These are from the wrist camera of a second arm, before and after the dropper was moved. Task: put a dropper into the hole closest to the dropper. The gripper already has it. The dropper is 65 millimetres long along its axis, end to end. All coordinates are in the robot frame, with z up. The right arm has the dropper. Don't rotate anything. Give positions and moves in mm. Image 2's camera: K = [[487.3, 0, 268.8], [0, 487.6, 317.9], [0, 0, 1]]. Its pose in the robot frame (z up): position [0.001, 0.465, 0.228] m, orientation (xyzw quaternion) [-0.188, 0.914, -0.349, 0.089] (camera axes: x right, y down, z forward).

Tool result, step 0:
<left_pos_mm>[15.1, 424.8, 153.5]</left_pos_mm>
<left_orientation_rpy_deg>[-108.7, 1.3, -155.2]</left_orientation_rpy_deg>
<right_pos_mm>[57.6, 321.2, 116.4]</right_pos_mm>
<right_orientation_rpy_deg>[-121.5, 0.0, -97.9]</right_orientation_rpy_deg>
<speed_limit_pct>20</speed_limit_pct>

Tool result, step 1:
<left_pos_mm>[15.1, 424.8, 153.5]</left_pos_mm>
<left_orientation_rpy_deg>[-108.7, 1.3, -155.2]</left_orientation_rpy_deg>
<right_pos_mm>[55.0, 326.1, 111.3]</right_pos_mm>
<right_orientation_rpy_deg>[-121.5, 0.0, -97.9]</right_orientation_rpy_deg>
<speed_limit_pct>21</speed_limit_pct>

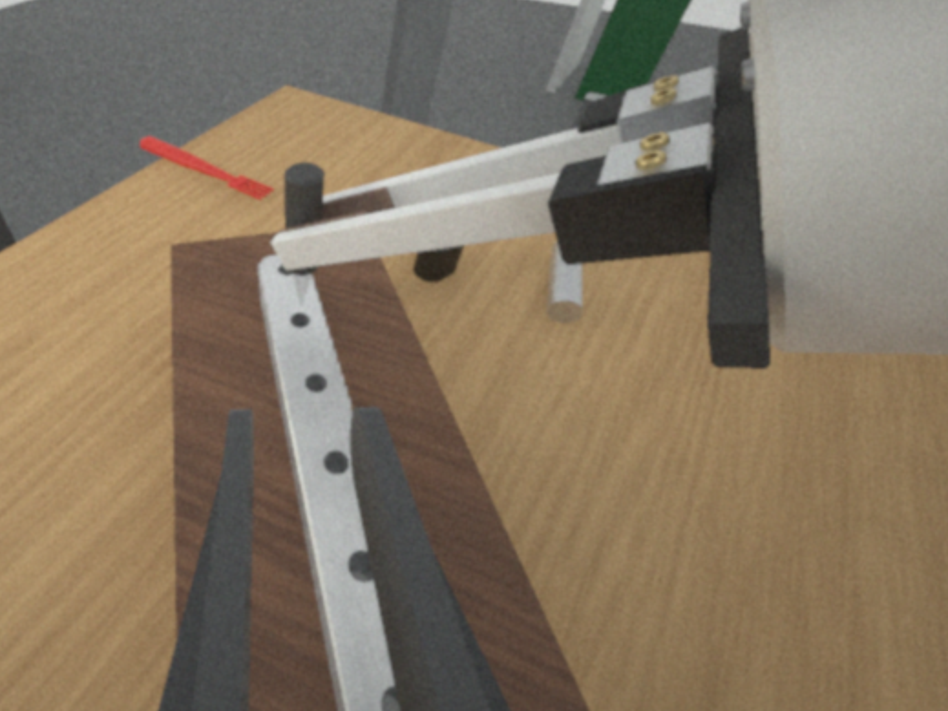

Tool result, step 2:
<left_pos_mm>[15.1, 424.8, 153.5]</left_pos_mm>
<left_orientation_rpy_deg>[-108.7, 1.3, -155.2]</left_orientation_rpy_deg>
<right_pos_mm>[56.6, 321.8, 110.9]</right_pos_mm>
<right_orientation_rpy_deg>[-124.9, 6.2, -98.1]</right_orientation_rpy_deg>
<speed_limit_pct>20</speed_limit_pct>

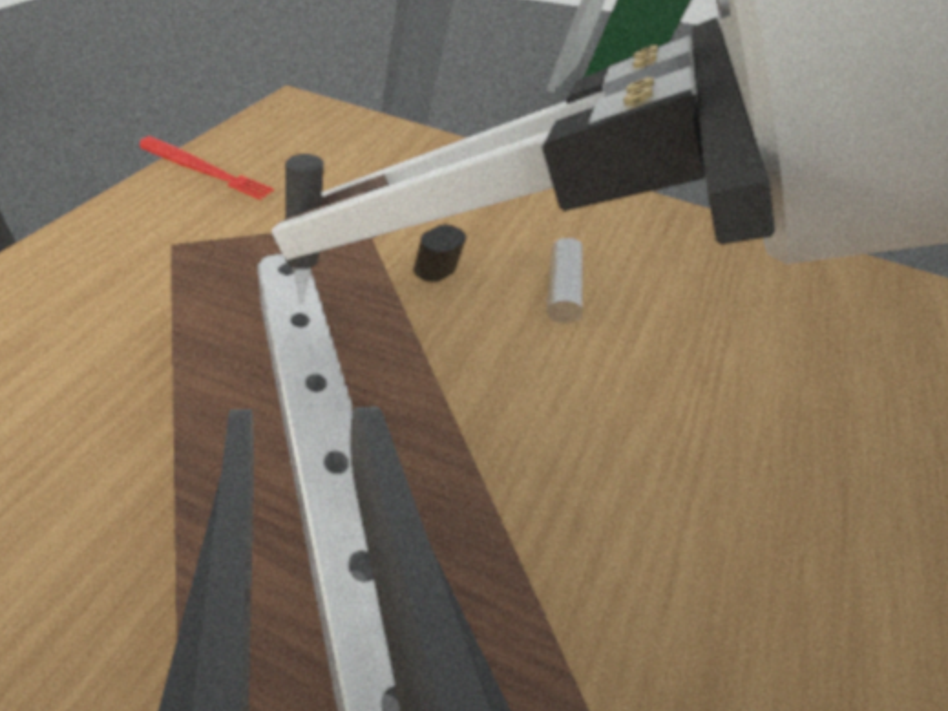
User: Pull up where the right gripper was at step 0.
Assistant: [57.6, 321.2, 116.4]
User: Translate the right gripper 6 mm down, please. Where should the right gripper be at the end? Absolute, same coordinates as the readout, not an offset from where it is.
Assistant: [56.6, 321.8, 104.9]
